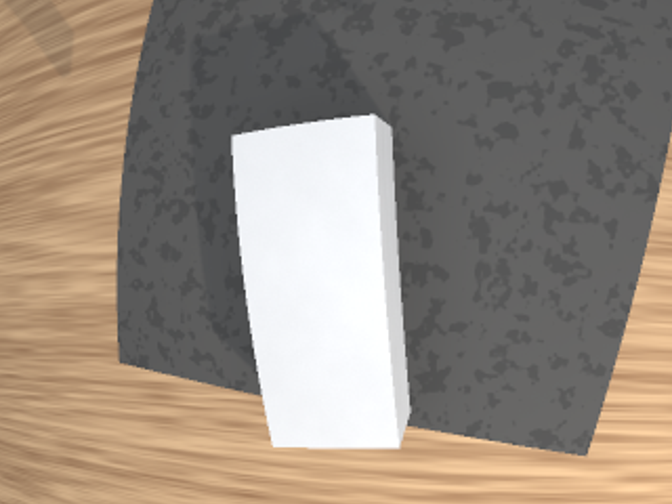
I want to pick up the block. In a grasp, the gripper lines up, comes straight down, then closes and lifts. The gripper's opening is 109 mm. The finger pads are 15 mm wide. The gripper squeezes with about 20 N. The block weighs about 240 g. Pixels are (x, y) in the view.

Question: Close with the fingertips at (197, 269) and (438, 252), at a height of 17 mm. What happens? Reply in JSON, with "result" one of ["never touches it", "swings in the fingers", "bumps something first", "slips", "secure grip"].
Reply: {"result": "secure grip"}
